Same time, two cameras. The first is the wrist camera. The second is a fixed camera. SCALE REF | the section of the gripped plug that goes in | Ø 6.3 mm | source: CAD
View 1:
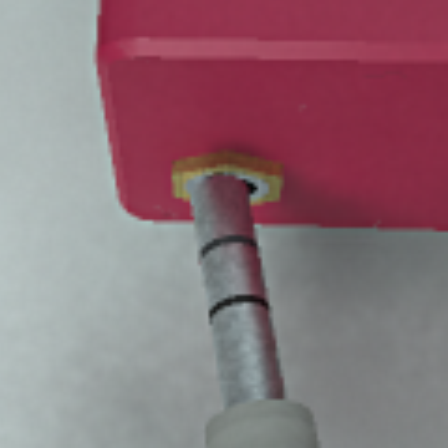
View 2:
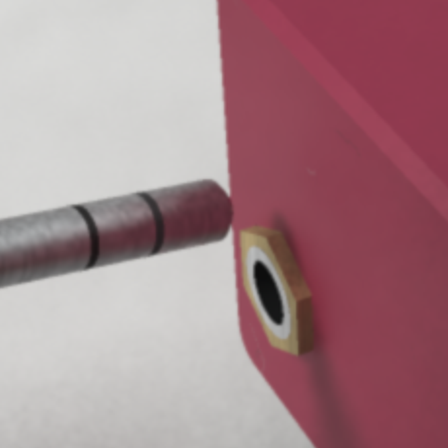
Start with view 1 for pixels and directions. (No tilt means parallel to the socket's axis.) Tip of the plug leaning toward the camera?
No
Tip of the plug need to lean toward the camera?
Yes
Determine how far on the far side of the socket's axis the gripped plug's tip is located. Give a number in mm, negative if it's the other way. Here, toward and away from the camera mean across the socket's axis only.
-12.0
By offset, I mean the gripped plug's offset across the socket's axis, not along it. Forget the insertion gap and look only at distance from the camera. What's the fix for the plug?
Move it away from the camera.
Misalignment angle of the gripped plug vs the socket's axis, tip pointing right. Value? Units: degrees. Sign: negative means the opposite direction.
-9.8
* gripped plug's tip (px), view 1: (217, 185)
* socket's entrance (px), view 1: (226, 187)
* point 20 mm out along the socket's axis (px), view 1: (220, 351)
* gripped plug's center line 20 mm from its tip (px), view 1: (244, 340)
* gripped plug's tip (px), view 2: (219, 208)
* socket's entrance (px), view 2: (268, 292)
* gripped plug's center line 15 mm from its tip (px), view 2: (93, 234)
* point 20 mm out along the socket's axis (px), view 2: (89, 354)
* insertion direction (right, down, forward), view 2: [0.93, -0.31, 0.19]
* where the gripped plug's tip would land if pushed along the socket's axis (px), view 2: (259, 195)
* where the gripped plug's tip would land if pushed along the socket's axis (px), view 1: (219, 149)
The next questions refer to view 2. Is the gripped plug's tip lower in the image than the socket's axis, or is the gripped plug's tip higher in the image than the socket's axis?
higher
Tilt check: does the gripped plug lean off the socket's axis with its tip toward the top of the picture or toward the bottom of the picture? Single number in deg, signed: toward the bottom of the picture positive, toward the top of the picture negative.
5.4
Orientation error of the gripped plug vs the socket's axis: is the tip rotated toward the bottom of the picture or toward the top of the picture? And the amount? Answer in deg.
5.4 deg down
